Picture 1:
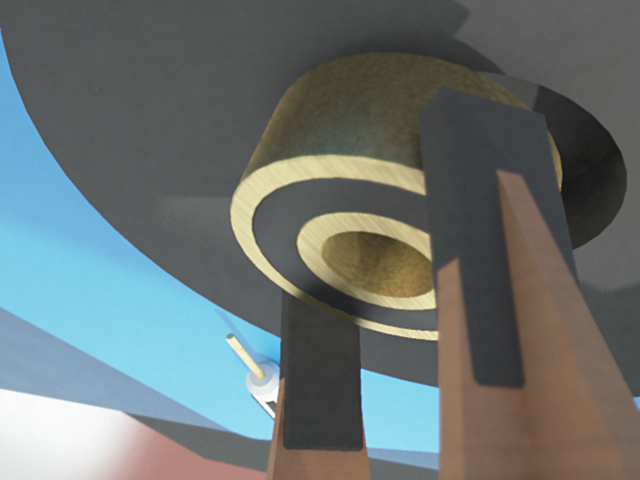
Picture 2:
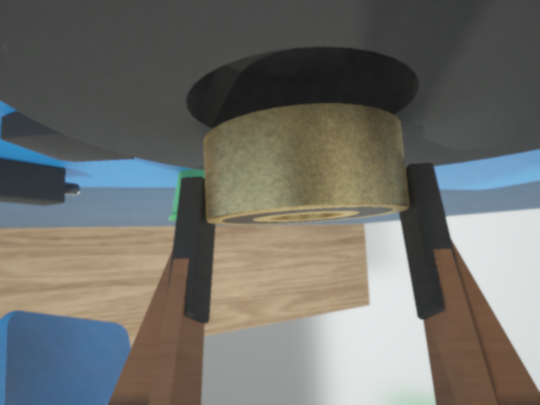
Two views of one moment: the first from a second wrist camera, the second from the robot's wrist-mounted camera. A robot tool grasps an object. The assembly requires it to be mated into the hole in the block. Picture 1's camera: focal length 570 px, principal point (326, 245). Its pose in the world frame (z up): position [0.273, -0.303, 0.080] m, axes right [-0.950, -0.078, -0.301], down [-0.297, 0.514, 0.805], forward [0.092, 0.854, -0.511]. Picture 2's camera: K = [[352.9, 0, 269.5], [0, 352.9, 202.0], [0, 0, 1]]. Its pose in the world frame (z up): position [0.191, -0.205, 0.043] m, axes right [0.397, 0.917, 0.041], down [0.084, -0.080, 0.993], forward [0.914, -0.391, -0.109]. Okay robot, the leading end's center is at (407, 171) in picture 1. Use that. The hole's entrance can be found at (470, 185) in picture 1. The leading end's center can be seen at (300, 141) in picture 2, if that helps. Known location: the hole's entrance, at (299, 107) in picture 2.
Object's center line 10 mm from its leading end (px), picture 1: (392, 220)
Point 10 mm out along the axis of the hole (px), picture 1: (459, 231)
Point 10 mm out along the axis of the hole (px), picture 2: (301, 153)
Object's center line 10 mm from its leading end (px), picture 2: (303, 181)
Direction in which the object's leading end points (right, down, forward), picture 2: [-0.06, -0.99, 0.12]
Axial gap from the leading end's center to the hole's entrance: 0.0043 m
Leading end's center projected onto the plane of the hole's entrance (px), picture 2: (299, 124)
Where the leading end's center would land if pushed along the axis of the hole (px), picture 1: (413, 152)
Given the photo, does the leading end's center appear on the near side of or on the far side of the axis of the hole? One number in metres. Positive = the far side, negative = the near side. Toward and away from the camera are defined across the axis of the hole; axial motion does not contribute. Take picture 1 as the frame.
-0.0046
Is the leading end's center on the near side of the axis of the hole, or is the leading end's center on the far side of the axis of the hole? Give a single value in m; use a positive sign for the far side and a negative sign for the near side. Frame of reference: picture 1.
-0.0046
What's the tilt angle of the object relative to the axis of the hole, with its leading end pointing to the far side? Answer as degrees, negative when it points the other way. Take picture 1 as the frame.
-1
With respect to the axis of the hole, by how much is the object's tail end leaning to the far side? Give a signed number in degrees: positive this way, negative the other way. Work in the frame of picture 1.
1
